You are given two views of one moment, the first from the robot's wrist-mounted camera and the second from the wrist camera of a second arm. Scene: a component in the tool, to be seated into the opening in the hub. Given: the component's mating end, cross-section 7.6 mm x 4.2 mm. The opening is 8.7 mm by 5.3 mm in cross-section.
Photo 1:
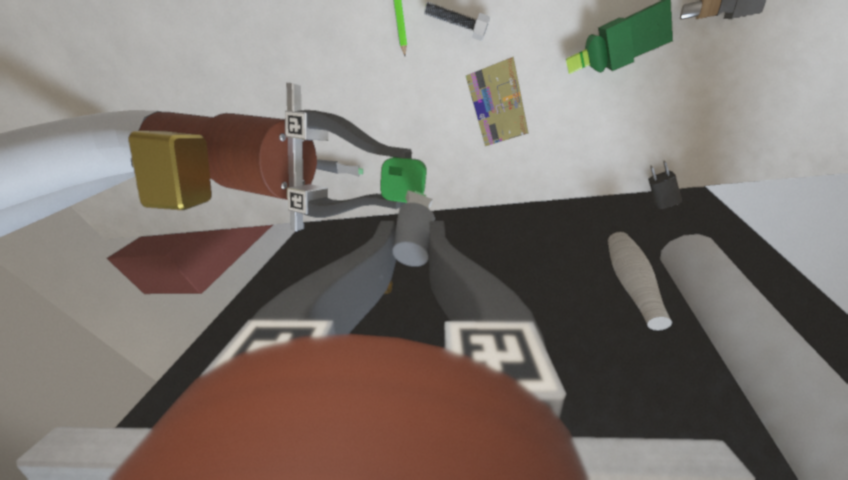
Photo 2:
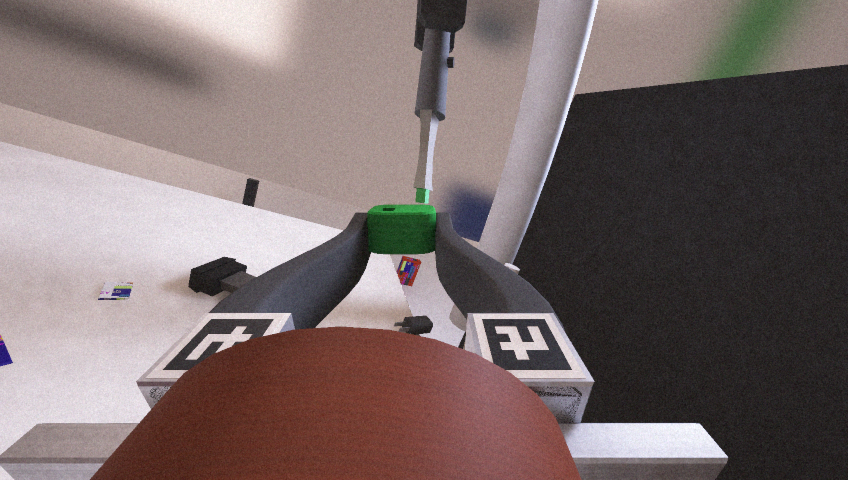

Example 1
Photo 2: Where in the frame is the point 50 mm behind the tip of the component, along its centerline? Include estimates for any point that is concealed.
[432, 87]
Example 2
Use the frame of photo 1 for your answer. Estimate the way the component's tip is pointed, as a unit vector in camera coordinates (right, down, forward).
[0.03, -0.40, 0.92]
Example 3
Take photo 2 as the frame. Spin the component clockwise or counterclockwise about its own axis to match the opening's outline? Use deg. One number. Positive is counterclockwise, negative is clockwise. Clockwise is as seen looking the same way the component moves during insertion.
+13.1
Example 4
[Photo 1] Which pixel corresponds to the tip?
[419, 195]
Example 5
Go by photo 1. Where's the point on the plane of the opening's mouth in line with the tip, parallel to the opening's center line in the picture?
[419, 195]
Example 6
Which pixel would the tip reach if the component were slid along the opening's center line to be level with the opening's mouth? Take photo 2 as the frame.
[421, 204]
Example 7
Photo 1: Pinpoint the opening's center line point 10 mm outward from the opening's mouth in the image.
[391, 172]
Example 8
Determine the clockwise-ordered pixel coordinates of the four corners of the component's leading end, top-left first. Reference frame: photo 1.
[415, 190], [426, 194], [424, 200], [412, 197]
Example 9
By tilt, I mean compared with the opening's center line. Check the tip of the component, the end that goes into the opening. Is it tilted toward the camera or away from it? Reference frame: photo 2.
Toward the camera
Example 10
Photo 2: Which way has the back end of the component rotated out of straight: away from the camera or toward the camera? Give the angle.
Away from the camera, 5.7°
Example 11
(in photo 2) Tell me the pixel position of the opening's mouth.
[388, 209]
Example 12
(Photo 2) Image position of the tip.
[421, 202]
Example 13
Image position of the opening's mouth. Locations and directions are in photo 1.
[395, 171]
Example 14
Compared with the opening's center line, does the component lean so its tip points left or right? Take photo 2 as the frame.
Left
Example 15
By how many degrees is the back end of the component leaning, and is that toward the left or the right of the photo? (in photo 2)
5.7°, toward the right.
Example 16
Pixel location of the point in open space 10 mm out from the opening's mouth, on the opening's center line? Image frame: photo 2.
[387, 183]
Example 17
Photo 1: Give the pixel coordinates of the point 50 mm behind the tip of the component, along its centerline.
[415, 223]
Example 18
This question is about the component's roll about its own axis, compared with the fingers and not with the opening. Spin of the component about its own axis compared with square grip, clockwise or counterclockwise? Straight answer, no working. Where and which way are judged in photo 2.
Clockwise
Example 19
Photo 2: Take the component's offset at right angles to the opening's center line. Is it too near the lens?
No
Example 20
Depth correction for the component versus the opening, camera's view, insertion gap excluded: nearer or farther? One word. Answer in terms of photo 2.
nearer
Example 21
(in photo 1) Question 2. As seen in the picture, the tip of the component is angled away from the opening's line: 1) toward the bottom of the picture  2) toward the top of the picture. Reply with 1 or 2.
2
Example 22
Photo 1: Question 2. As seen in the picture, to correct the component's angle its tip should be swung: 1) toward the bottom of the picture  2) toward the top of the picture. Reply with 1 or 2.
1
